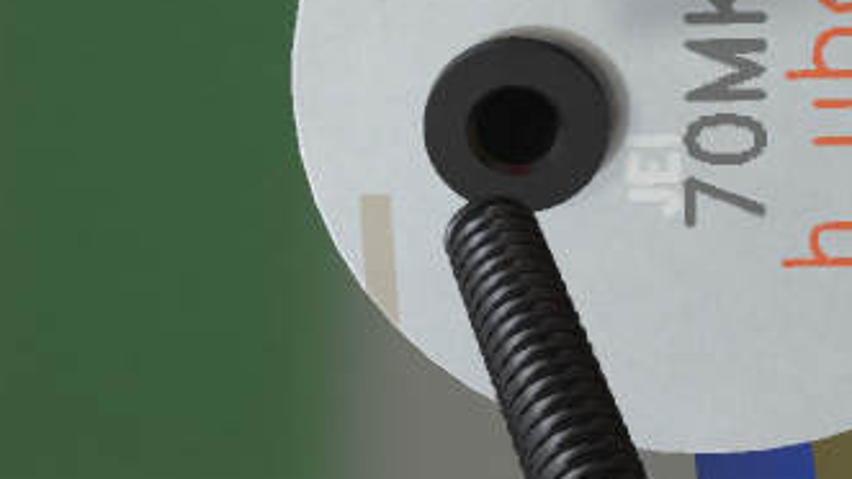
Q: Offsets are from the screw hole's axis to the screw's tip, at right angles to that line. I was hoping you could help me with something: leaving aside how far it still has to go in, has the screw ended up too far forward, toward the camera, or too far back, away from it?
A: forward

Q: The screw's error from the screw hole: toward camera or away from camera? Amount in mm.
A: Toward camera, 2 mm.

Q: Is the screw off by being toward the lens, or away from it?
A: Toward the lens, 2 mm.

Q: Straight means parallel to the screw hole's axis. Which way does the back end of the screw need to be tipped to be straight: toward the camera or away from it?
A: The back end needs to be tipped toward the camera.

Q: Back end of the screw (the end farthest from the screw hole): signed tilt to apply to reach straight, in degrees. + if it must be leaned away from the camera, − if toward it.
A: -10°

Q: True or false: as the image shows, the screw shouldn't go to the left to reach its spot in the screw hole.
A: True

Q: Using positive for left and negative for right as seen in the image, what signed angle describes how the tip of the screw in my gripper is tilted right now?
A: 20°

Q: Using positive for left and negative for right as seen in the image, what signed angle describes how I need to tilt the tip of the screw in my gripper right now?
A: -20°

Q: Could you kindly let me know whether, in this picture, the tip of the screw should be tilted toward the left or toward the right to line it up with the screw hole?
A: The tip should be tilted toward the right.
